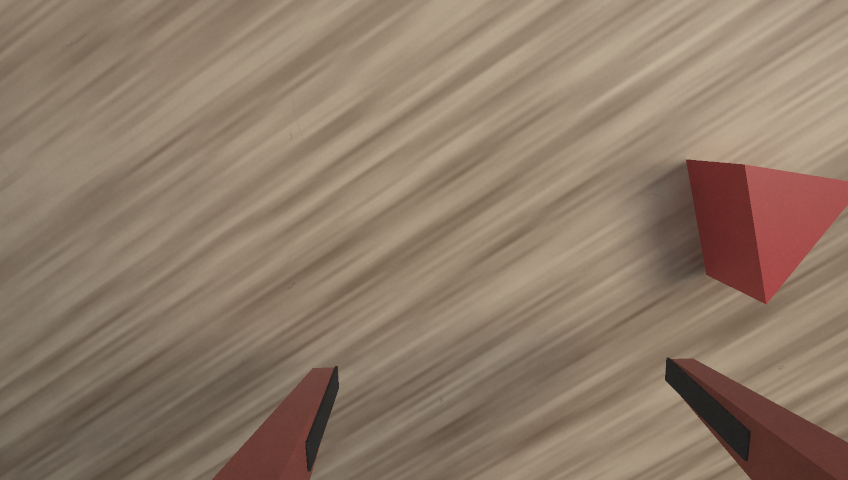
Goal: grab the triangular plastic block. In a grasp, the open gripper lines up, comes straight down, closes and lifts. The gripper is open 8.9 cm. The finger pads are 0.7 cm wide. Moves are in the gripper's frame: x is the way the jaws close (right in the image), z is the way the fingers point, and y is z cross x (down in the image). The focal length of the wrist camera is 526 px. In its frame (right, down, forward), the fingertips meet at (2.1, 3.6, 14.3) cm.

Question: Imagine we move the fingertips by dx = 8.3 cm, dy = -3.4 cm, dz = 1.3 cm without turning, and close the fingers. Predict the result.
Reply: It's held firmly, and lifts cleanly.

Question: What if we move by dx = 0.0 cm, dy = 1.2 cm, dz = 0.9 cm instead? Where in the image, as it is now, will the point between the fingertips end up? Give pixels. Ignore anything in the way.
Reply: (497, 397)

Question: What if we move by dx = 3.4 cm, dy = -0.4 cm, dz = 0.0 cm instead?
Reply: (625, 357)

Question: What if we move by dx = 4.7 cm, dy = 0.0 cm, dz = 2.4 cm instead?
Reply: (638, 336)
